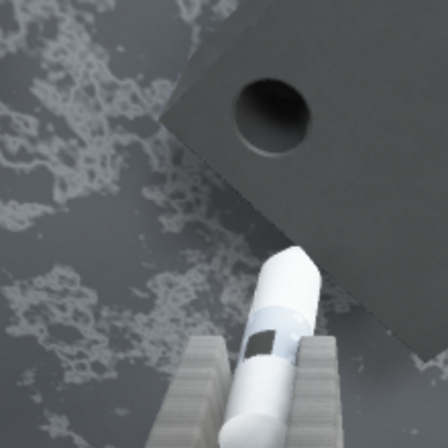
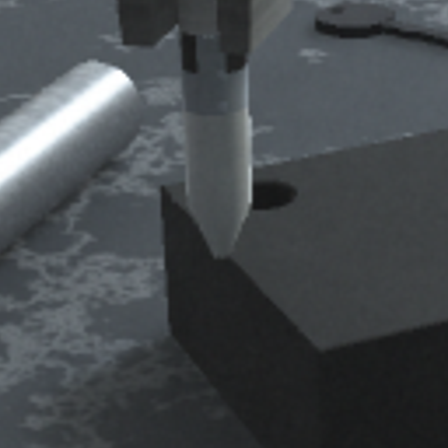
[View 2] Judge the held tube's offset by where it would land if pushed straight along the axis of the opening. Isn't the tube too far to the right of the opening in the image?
No
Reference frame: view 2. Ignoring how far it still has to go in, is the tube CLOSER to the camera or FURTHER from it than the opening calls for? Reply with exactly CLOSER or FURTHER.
CLOSER
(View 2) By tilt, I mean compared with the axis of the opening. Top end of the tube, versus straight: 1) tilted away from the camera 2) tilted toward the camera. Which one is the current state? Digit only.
1
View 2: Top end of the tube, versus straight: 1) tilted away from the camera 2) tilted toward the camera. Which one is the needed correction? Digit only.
2
